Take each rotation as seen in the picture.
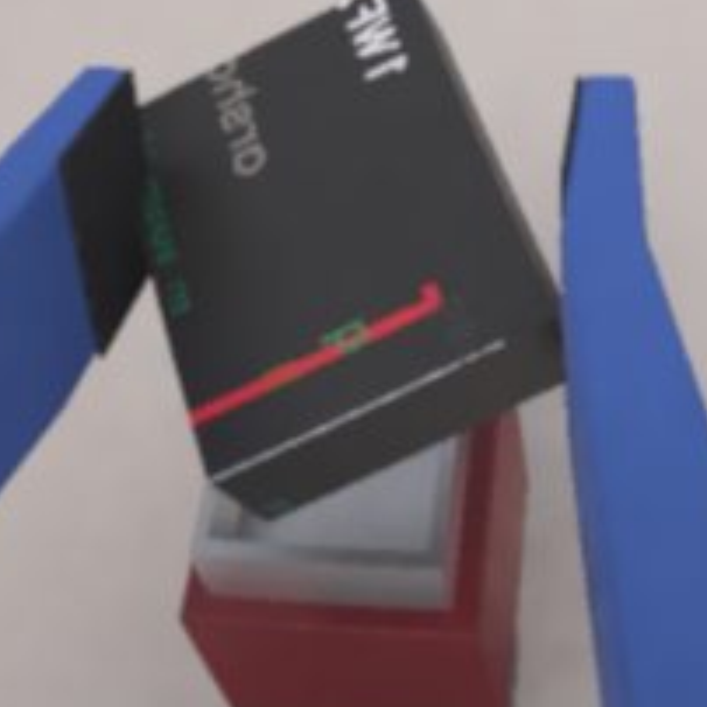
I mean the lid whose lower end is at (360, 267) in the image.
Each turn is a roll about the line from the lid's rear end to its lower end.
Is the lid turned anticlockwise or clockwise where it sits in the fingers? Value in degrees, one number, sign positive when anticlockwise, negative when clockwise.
25

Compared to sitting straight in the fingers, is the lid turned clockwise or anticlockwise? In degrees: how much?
Anticlockwise, 25°
